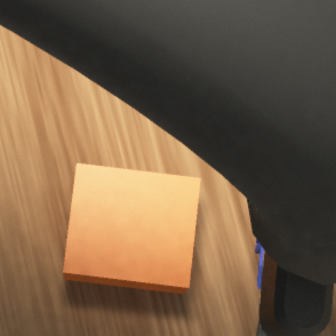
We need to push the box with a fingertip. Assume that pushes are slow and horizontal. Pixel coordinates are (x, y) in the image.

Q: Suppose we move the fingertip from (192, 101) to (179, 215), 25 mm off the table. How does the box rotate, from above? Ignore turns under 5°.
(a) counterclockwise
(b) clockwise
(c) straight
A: b
